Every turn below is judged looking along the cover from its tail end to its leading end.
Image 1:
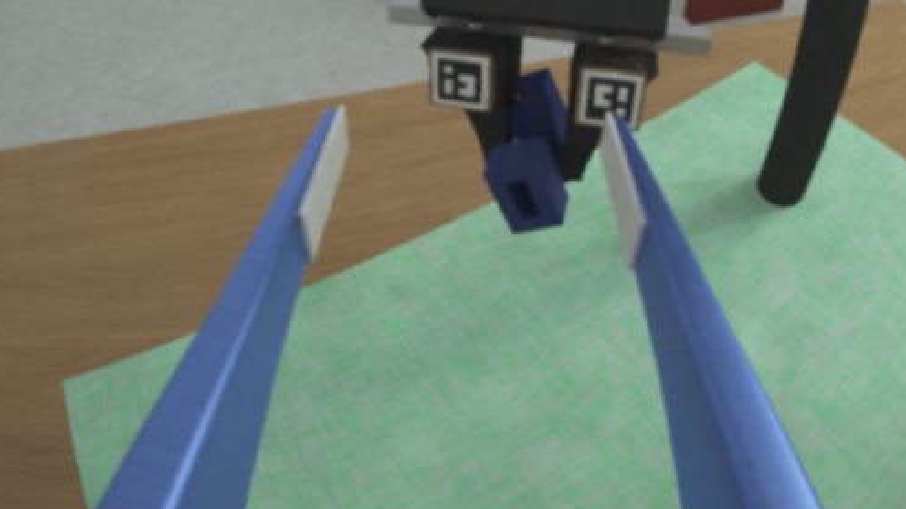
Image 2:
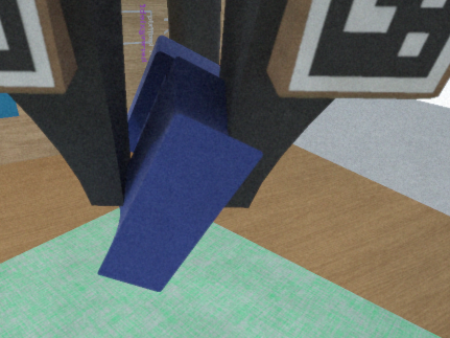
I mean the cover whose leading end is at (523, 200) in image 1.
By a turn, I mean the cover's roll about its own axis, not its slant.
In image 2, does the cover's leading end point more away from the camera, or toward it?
Away

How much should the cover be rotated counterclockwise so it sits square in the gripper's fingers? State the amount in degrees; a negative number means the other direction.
25
